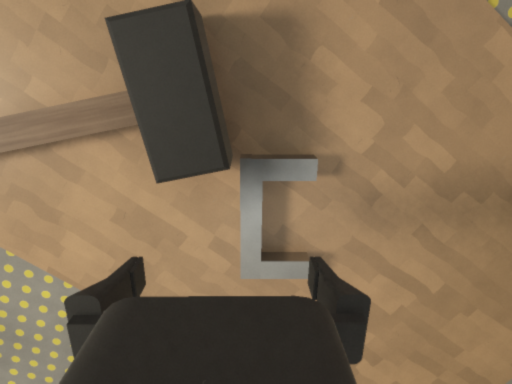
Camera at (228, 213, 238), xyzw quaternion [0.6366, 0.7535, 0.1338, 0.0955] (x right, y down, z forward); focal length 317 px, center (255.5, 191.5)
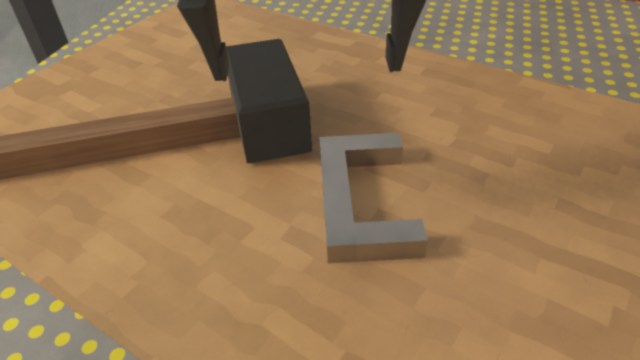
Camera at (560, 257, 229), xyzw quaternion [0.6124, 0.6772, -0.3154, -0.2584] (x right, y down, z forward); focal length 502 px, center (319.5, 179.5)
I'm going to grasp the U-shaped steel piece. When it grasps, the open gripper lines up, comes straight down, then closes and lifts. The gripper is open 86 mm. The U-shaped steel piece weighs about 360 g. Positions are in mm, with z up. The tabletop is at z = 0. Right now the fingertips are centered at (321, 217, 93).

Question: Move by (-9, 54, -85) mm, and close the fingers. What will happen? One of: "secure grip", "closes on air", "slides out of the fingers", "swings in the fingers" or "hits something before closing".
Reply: hits something before closing

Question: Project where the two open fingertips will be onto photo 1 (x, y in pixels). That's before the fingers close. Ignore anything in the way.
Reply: (248, 209) and (357, 209)

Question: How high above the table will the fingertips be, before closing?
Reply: 8 mm

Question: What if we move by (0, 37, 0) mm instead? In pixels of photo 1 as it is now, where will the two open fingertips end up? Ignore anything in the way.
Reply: (214, 279) and (374, 278)

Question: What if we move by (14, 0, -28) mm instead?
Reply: (157, 264) and (295, 264)
